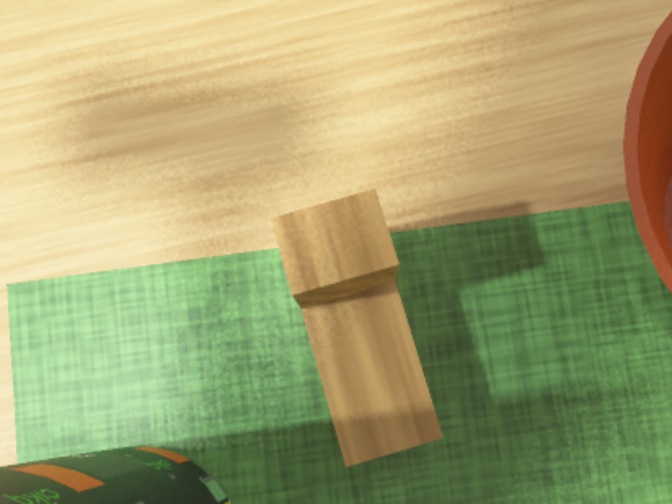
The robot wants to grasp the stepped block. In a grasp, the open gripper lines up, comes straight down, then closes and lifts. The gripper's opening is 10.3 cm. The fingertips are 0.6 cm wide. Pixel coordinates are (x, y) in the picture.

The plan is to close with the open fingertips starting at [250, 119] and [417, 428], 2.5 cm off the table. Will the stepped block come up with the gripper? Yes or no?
Yes
